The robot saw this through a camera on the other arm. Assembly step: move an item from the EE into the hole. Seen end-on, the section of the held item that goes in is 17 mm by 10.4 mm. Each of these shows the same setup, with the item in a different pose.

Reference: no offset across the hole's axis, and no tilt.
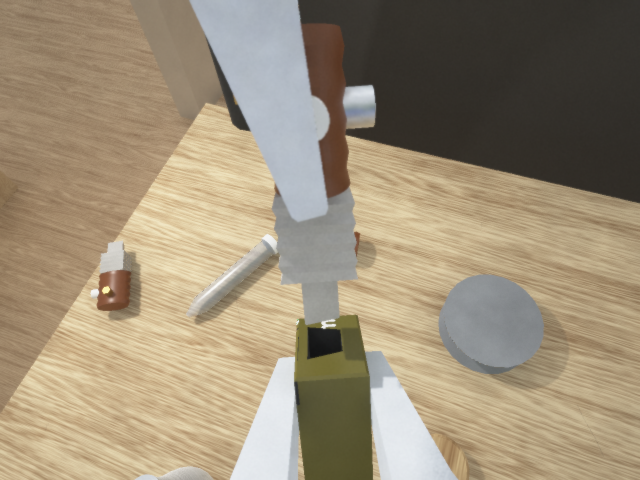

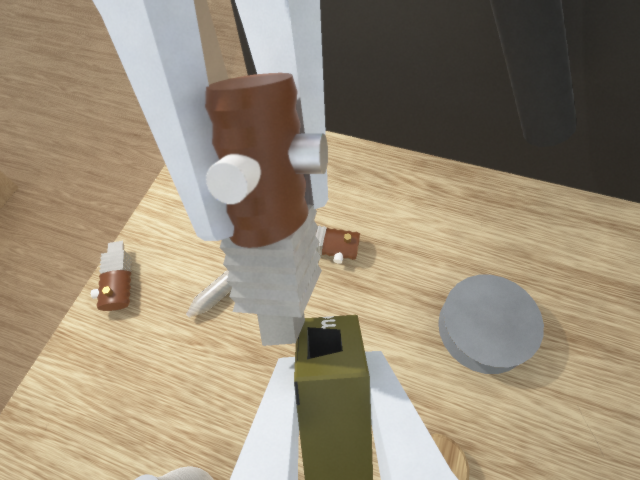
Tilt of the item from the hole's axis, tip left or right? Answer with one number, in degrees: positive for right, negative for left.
1
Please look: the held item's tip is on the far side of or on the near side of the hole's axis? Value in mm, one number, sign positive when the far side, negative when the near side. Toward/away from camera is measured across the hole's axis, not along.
6.0

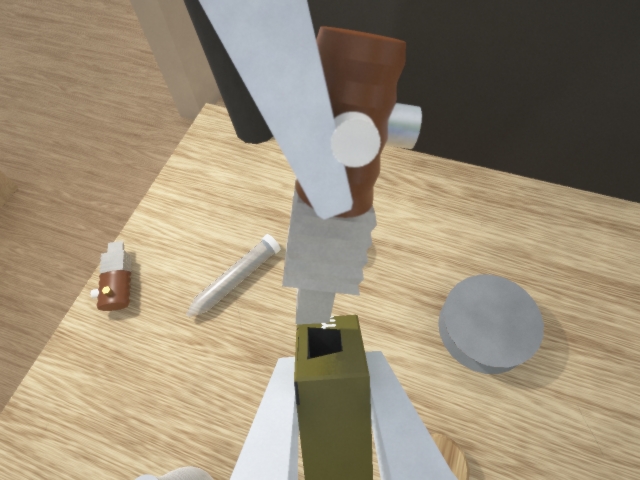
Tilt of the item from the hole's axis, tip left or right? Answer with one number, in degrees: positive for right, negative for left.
-12
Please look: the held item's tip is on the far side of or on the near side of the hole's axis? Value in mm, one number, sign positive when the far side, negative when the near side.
0.4
